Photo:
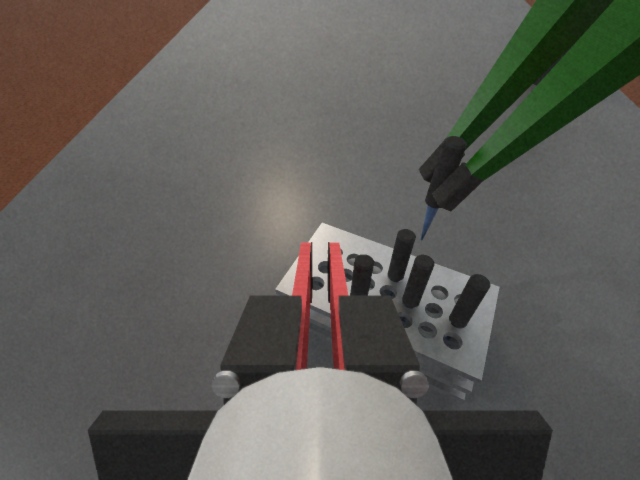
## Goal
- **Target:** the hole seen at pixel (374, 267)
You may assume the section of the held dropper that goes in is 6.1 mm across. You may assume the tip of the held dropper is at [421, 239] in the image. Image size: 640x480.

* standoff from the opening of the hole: 24 mm
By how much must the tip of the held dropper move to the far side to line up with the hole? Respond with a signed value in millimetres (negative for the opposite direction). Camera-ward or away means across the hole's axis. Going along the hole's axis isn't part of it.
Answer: -8
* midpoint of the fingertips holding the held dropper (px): [433, 189]
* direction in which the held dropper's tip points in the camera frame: [-0.03, 0.68, 0.73]
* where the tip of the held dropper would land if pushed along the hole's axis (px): [412, 267]
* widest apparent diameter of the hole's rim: 16 px
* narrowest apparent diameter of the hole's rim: 13 px
